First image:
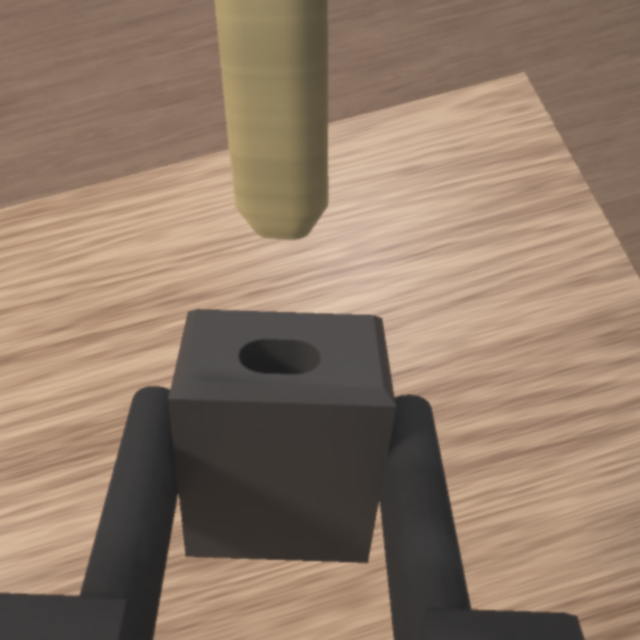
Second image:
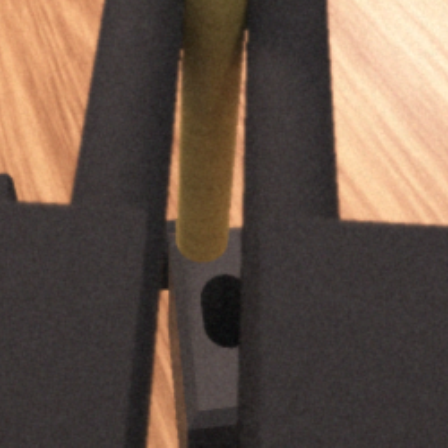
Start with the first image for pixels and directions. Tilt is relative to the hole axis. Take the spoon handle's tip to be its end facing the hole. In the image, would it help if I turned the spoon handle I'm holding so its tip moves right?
No
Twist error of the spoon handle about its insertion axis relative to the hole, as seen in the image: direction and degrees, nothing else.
clockwise 12°
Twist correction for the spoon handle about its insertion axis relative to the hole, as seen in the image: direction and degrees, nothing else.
counterclockwise 12°
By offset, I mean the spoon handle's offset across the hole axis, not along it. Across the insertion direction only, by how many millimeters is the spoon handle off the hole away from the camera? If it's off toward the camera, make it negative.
-5.2 mm
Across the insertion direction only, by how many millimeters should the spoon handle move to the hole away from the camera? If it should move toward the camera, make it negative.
+5.2 mm
